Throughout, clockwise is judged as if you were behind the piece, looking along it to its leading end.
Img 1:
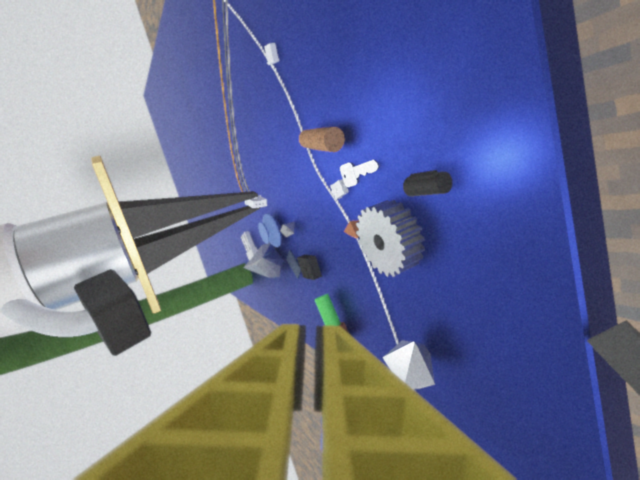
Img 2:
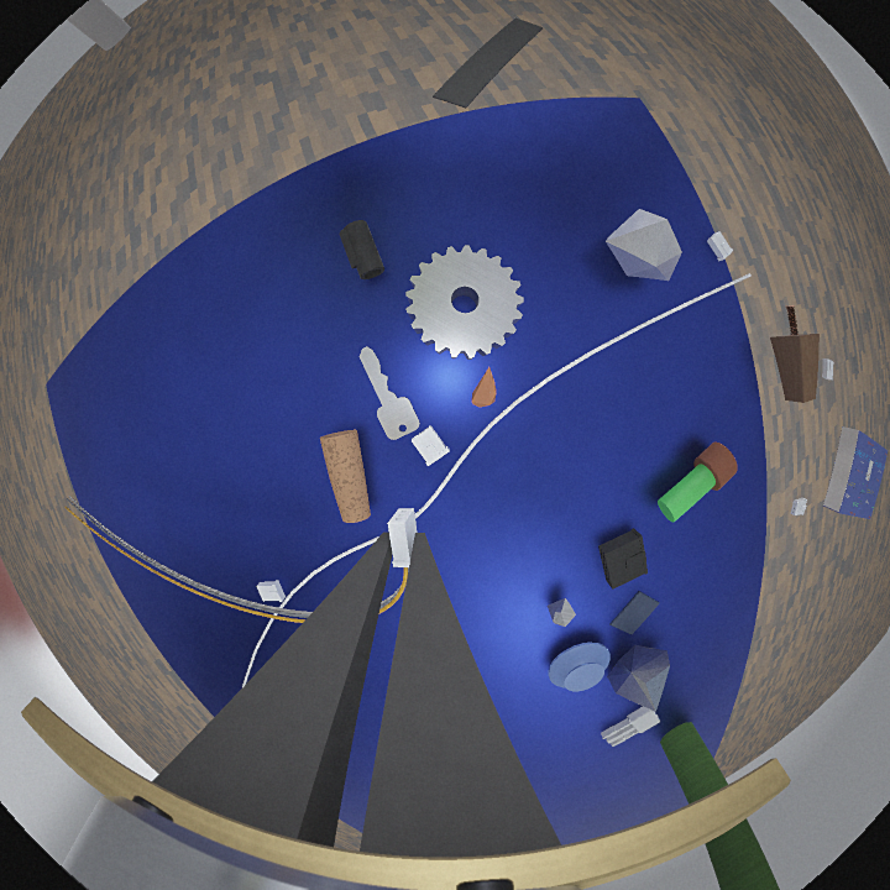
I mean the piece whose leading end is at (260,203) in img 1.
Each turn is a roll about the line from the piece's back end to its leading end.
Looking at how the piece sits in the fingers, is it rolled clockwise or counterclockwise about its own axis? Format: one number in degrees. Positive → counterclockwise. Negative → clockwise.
10

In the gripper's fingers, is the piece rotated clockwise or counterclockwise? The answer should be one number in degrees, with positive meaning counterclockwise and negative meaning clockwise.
10
